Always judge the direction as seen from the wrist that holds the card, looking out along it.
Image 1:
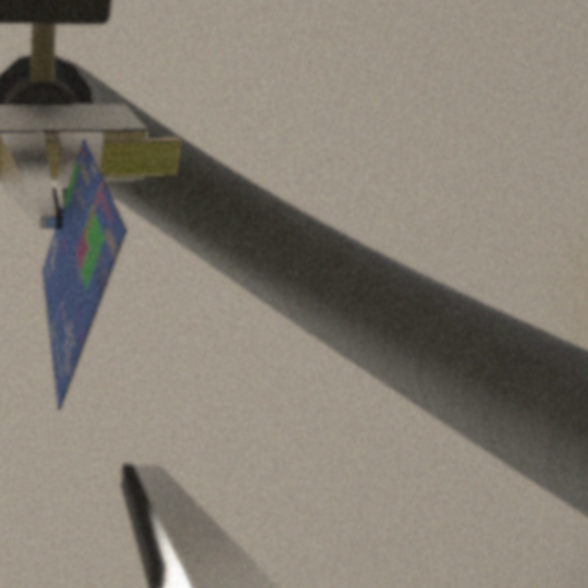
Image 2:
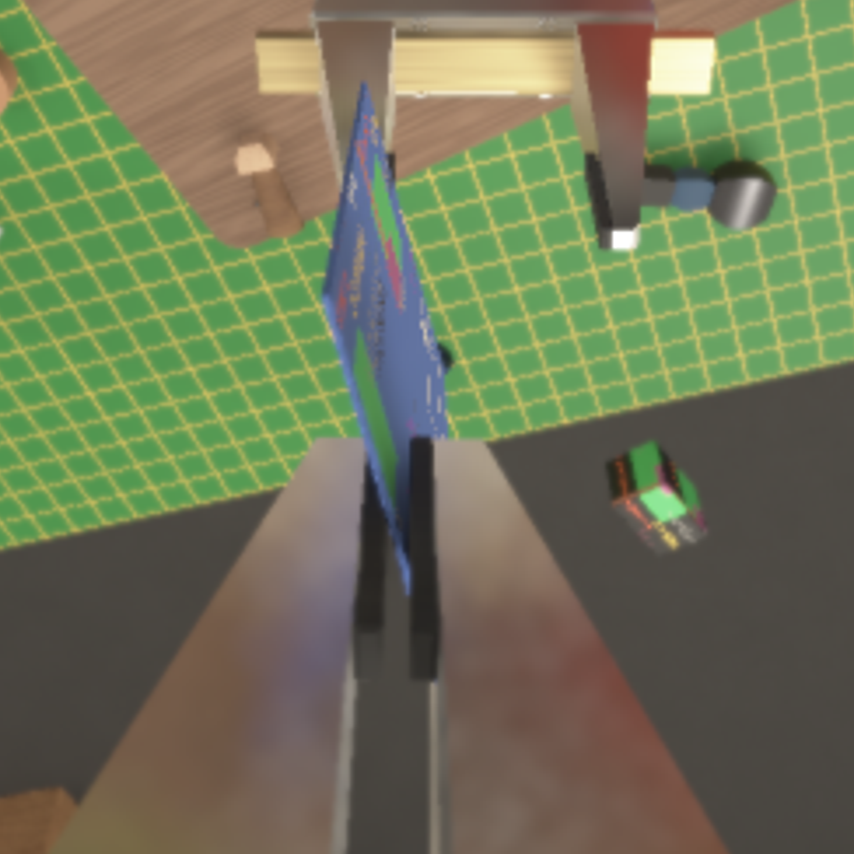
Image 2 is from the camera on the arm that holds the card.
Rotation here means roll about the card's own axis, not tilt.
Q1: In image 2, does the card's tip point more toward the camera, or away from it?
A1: away
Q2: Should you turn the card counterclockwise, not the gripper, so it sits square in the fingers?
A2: no
